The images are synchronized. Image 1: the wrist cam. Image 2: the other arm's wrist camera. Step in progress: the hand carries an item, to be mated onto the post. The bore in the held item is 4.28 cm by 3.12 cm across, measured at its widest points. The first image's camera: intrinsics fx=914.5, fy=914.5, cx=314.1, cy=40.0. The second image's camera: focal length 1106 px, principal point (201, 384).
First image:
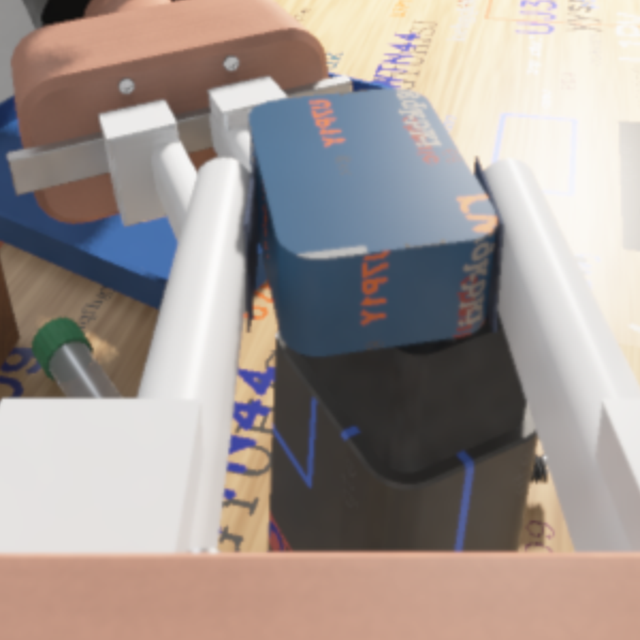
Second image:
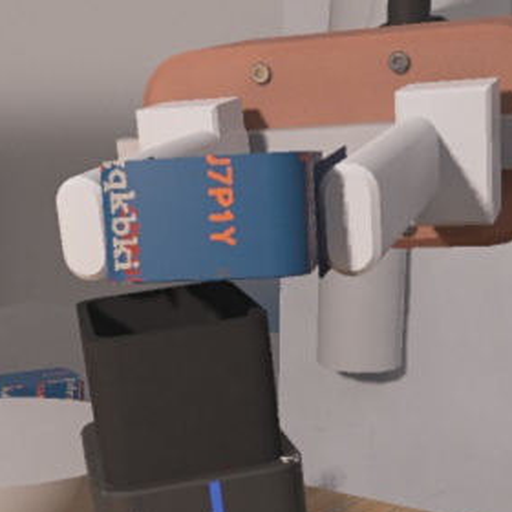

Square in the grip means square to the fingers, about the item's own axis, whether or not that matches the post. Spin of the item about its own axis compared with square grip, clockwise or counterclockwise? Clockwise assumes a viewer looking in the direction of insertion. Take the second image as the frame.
Counterclockwise

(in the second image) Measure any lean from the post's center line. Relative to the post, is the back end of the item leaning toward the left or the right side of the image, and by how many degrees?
Toward the right side, 4.2 degrees

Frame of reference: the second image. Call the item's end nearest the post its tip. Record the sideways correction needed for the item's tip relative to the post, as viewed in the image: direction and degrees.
Right, 4.2°

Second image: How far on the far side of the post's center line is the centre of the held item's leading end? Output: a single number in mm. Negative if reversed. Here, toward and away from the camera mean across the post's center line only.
+0.7

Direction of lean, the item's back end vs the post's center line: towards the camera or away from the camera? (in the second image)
Away

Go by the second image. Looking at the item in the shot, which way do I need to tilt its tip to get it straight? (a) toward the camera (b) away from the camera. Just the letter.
b

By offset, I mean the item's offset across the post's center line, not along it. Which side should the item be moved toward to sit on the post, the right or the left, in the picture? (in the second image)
left

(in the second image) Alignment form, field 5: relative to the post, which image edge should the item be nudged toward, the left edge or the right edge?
Left edge

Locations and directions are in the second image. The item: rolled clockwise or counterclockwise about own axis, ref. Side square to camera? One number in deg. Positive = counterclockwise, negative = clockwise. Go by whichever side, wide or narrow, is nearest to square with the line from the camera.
-8.7

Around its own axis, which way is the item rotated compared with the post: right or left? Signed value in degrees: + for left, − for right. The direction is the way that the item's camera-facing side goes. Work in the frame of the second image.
+18.0

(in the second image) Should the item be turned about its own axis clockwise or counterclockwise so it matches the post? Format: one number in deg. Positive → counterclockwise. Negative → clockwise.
+18.0

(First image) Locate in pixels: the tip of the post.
(412, 265)

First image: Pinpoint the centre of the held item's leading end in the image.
(359, 252)

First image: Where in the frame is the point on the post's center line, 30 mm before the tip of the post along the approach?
(427, 118)

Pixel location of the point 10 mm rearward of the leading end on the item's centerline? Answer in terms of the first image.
(360, 206)

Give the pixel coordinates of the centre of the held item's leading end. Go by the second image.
(224, 267)

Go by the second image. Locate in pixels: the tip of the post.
(164, 307)

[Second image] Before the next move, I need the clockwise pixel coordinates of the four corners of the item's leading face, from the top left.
(99, 284), (157, 259), (327, 252), (311, 277)

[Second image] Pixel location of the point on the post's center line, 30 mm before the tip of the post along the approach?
(141, 136)

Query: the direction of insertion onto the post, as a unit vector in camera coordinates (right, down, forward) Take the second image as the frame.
[0.12, 0.96, 0.26]

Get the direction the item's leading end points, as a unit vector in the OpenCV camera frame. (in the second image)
[0.05, 0.98, 0.19]

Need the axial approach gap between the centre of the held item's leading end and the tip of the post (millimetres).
5.7

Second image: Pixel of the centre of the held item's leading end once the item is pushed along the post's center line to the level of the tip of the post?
(228, 298)

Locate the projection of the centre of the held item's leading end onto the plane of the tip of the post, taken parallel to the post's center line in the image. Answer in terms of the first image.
(357, 279)
